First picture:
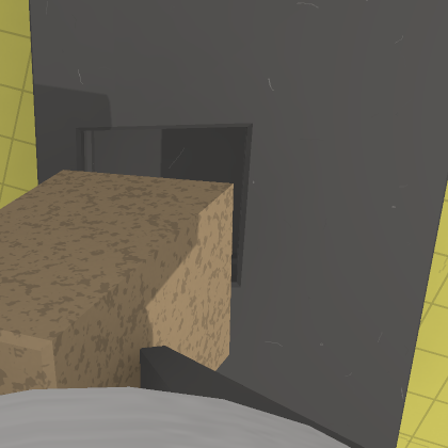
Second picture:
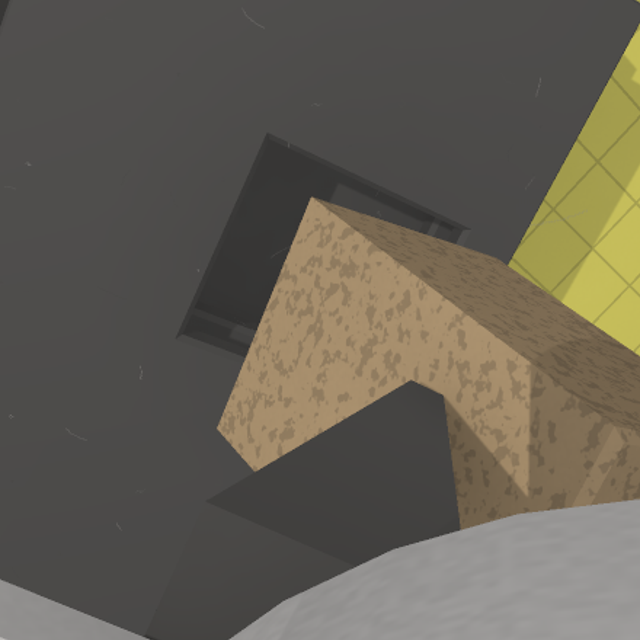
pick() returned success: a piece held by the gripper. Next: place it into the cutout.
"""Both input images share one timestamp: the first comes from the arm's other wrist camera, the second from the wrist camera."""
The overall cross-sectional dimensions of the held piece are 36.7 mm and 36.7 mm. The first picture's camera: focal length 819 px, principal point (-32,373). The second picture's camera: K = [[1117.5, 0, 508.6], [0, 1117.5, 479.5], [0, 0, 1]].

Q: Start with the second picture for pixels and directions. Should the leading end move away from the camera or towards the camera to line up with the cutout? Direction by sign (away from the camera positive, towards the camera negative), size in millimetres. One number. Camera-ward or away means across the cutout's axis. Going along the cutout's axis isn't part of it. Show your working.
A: The second picture: leading end at (358,335), cutout at (325,283)
The first picture: leading end at (148,259), cutout at (159,209)
Let g be the gap along the axis, d the offset away from the second picture's camera, and s the offset to the right in the second picture
s ≈ 1.5 mm
In the second picture it looks 9.2 mm out along the axis: 0.38 g + 0.92 d - 0.01 s = 9.2
In the first picture it looks 10.5 mm out along the axis: 0.32 g - 0.45 d + 0.83 s = 10.5
Solving: g = 27.2 mm, d = -1.2 mm
Answer: 1.2
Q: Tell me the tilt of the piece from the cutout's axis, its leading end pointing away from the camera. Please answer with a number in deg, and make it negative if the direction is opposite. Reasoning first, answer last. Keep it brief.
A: Leading end at (358,335)
30 mm back along its center line: (470,432)
If it were straight, that would be at (400,425)
The difference has a component of 42.1 px away from the camera
At about 6.33 px/mm, that's 42.1 / 6.33 = 6.7 mm
Its tail end leans asin(6.7 / 30) = 13° that way, so its leading end points towards the camera
Answer: -13
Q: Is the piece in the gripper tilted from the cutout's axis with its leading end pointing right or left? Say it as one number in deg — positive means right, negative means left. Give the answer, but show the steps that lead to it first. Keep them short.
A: Leading end at (358,335)
30 mm back along its center line: (470,432)
If it were straight, that would be at (400,425)
The difference has a component of 62.5 px right
At about 7.4 px/mm, that's 62.5 / 7.4 = 8.4 mm
Its tail end leans asin(8.4 / 30) = 16° that way, so its leading end points left
Answer: -16
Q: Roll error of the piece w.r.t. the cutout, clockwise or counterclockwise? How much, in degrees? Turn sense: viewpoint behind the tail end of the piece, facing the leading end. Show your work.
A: Across its leading end, its midline runs from (316,431) to (403,234)
Matched to the cutout, that would run from (314,431) to (406,234)
So it's rolled about 2° counterclockwise
Answer: 2° counterclockwise
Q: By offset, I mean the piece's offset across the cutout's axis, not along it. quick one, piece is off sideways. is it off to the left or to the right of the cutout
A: to the right
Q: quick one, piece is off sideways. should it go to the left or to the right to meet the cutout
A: to the left
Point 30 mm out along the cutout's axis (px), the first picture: (147,255)
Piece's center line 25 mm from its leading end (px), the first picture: (88,310)
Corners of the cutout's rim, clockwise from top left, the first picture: (80,132), (247,127), (236,283), (83,279)
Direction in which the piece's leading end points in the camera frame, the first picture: [0.59, -0.48, 0.64]
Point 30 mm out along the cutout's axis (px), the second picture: (356,354)
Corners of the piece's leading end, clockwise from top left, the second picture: (310,203), (483,259), (397,443), (223,418)
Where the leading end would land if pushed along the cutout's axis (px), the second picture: (330,273)
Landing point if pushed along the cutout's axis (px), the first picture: (159,217)
